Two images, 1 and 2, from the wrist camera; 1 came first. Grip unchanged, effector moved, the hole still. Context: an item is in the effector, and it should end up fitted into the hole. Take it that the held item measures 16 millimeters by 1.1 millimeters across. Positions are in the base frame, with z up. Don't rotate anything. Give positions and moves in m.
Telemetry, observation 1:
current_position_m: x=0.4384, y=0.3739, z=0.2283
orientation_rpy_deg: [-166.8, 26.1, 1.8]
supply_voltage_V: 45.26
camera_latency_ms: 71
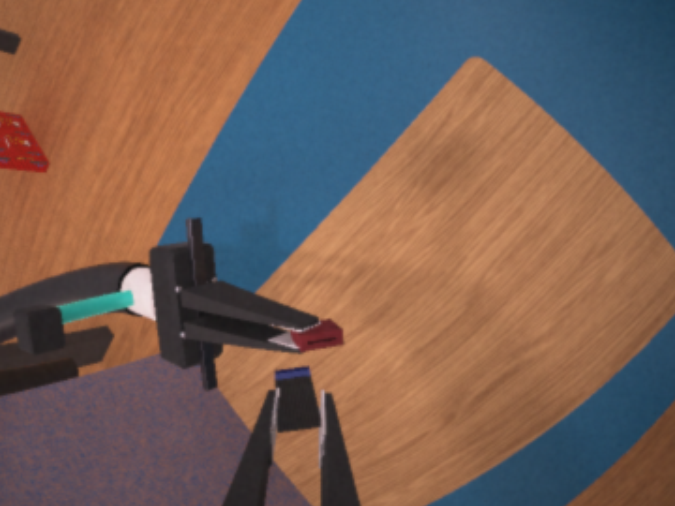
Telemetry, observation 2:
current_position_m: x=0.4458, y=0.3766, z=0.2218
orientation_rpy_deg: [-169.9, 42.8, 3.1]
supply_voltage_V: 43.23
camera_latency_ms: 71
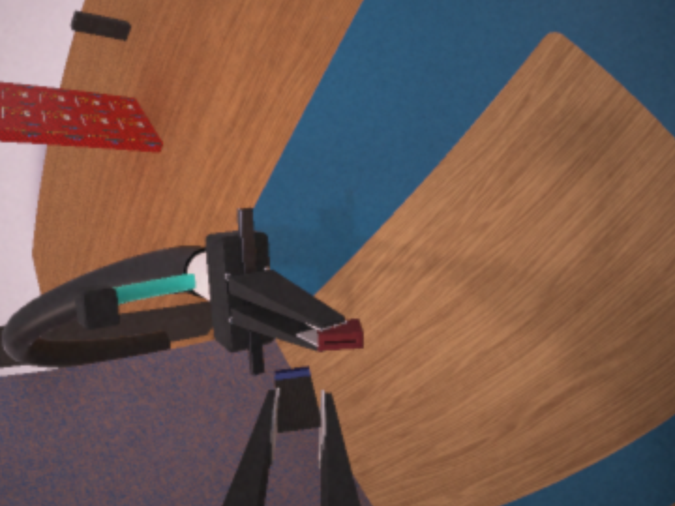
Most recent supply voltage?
43.23 V

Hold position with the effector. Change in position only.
x=0.0000, y=0.0000, z=0.0000

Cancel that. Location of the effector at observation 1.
x=0.4384, y=0.3739, z=0.2283
